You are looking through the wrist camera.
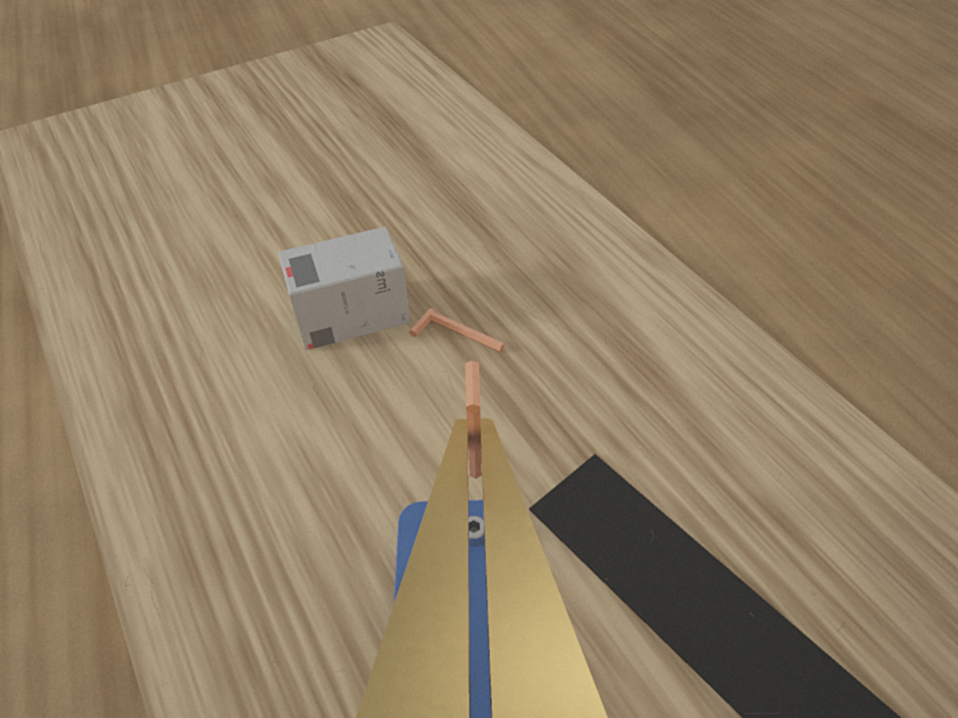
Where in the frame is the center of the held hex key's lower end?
[475, 473]
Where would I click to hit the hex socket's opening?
[473, 526]
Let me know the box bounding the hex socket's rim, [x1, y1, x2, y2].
[467, 520, 480, 532]
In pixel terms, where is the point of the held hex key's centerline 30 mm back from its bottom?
[473, 405]
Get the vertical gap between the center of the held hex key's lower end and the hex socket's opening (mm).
22.7 mm
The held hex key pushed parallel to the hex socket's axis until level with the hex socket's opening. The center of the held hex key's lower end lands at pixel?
[476, 514]
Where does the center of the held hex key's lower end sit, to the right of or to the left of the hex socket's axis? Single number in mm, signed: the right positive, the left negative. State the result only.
0.9
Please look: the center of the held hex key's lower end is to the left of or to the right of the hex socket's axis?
Right
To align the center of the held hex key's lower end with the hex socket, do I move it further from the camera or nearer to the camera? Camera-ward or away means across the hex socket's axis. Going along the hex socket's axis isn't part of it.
Nearer
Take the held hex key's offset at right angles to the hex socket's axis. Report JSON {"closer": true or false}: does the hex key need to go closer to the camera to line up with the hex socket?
{"closer": true}
